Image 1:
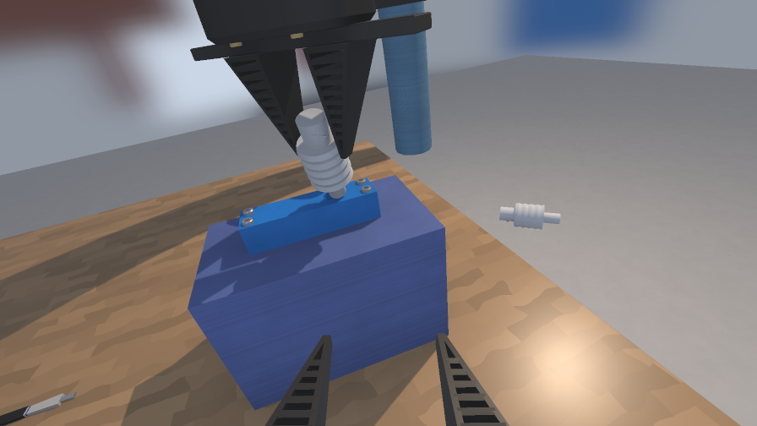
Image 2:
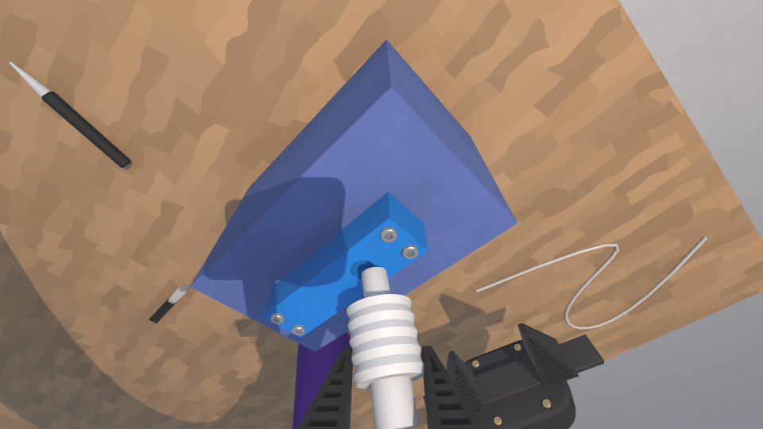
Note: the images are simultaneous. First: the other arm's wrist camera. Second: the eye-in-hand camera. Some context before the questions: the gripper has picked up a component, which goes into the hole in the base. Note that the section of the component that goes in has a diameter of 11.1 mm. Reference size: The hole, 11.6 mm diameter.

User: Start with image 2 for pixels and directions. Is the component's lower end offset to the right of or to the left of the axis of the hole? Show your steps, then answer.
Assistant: Tip at (373, 272), hole at (363, 270)
Gap along the axis ≈ 2.5 mm
Pushed straight in, it lands at (374, 268)
Its miss has a component of 10.6 px to the right
Scale that way ≈ 2.28 px/mm
Offset = 10.6 / 2.28 = 4.6 mm
Answer: right

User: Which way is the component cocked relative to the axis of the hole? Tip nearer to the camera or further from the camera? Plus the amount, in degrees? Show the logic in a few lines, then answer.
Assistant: If it were straight, the component would be seen about 45° from end-on
It's seen about 65° from end-on
Its back end leans 65 - 45 = 20° further from the camera, so its tip points nearer to the camera
Answer: nearer, 20°

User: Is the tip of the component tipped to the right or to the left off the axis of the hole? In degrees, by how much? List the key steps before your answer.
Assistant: Tip at (373, 272)
50 mm back along its center line: (393, 401)
If it were straight, that would be at (371, 387)
The difference has a component of 24.0 px to the right
At about 3.01 px/mm, that's 24.0 / 3.01 = 8.0 mm
Its back end leans asin(8.0 / 50) = 9° that way, so its tip points to the left
Answer: left, 9°

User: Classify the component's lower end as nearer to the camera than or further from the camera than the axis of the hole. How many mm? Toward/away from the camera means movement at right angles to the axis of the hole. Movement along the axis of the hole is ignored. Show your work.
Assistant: Image 2: tip at (373, 272), hole at (363, 270)
Image 1: tip at (337, 192), hole at (331, 195)
Let g be the gap along the axis, d the offset away from image 2's camera, and s the offset to the right in image 2
s ≈ 4.6 mm
In image 2 it looks 0.8 mm out along the axis: 0.71 g + 0.71 d - 0.02 s = 0.8
In image 1 it looks 1.2 mm out along the axis: 0.89 g - 0.34 d - 0.31 s = 1.2
Solving: g = 2.5 mm, d = -1.2 mm
Answer: nearer, 1.2 mm
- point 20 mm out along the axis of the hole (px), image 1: (325, 167)
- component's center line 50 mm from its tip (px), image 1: (314, 130)
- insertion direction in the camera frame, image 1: [0.14, 0.84, 0.53]
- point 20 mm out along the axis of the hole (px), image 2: (361, 306)
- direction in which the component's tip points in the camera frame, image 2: [-0.15, -0.81, 0.56]
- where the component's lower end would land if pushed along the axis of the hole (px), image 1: (338, 195)

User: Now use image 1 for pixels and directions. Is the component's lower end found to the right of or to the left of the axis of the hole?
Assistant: right

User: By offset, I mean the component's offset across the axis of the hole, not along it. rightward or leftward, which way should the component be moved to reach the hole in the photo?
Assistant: leftward
